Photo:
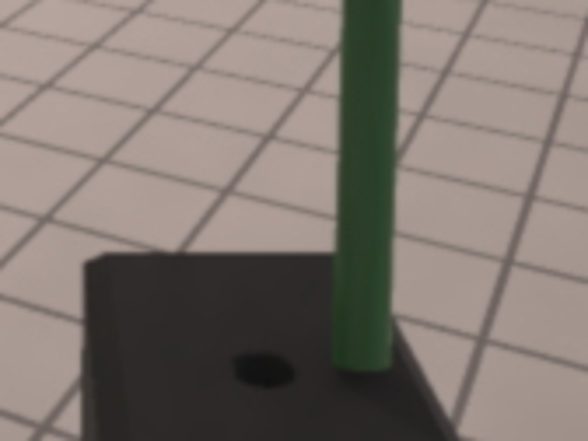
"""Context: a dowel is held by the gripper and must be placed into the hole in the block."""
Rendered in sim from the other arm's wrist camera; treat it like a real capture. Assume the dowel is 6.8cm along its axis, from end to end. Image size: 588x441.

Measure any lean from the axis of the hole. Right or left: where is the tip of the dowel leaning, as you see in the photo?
right
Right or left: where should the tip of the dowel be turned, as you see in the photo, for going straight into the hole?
left
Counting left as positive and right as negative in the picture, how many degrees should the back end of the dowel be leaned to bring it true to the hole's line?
-3°
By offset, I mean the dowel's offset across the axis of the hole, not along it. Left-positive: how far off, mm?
-7 mm
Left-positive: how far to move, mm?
7 mm
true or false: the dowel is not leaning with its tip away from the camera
true
